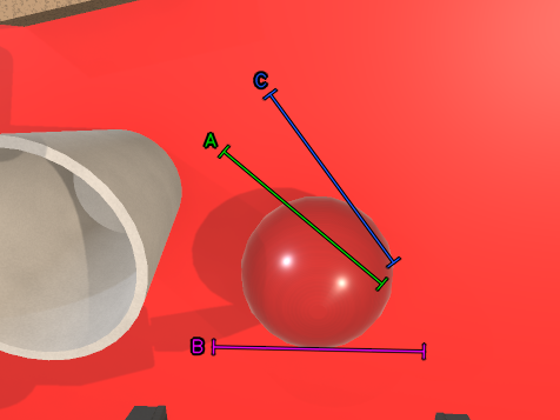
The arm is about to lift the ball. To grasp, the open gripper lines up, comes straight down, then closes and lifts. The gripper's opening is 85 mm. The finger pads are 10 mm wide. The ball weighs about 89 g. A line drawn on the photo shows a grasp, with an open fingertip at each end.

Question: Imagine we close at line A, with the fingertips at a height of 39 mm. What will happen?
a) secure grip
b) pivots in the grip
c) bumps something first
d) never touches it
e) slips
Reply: c
